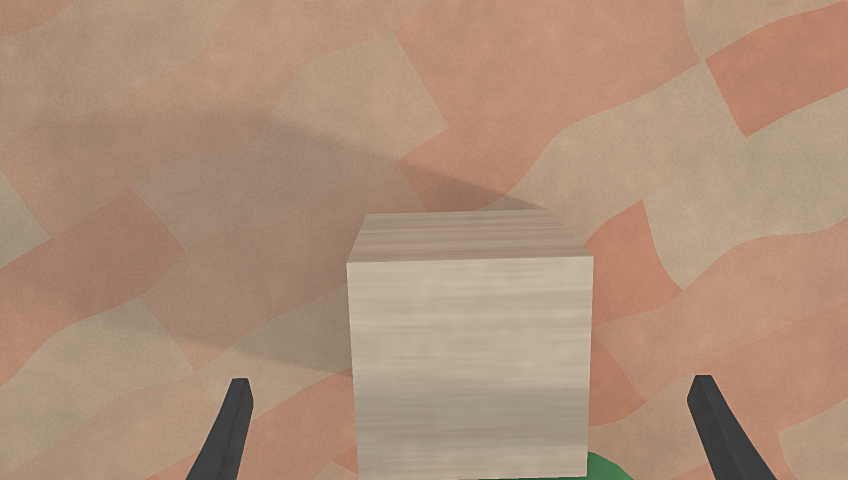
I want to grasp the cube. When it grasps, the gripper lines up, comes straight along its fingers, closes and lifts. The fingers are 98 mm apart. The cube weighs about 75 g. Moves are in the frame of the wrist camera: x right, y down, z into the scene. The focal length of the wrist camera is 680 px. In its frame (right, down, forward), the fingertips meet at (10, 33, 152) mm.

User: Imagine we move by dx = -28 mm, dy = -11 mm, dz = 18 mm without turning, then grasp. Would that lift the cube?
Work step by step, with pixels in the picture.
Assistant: Open fingertips: (157, 328) and (549, 326)
Their height above the table: 23 mm
Way in: a finger hits the cube at (571, 443).
Answer: No
